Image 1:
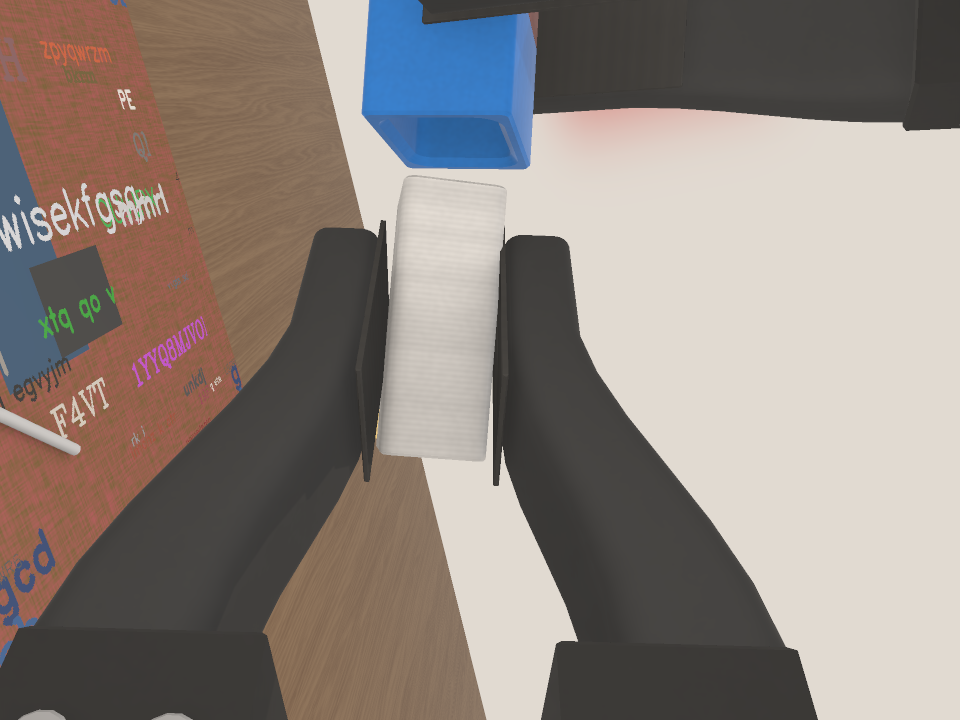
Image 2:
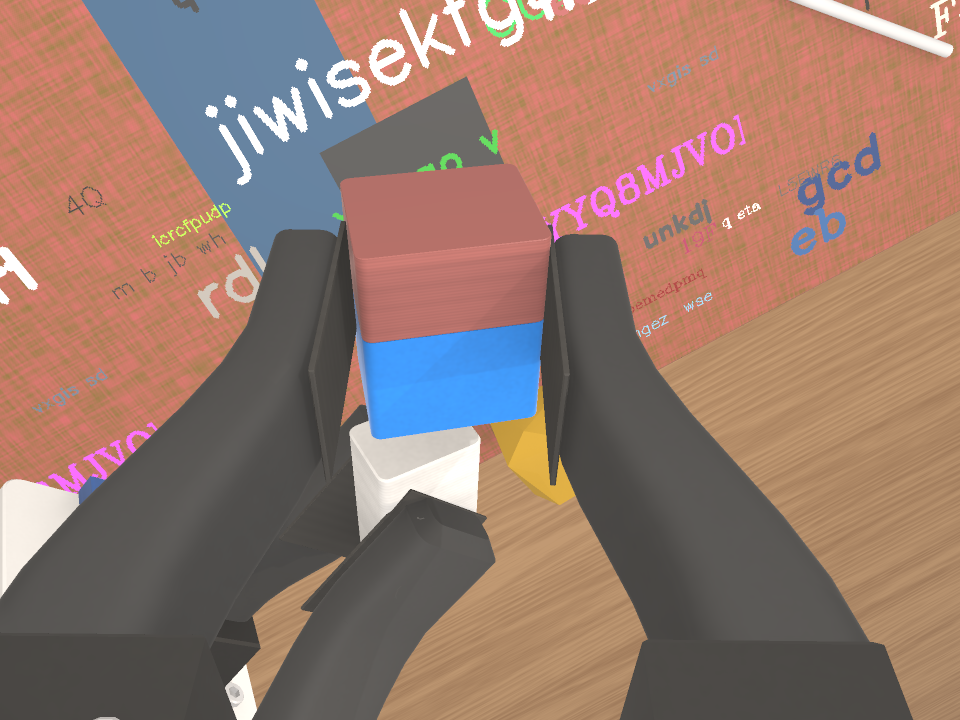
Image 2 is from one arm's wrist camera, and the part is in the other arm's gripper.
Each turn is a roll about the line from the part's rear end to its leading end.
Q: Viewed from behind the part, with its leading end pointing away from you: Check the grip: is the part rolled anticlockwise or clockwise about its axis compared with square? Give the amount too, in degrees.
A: 7 deg clockwise
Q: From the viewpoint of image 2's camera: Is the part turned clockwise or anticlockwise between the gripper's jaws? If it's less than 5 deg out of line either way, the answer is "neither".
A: anticlockwise
